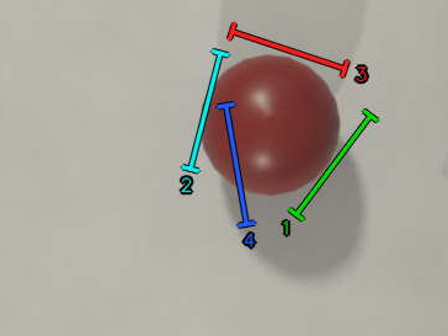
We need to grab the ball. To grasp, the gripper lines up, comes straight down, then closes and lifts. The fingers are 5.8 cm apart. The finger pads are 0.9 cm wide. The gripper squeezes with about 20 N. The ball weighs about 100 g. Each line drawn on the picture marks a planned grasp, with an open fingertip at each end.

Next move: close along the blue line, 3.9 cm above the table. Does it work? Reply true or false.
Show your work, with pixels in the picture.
Open fingertips: (226, 105) and (246, 224)
Way in: a finger hits the ball at (232, 100).
Answer: false
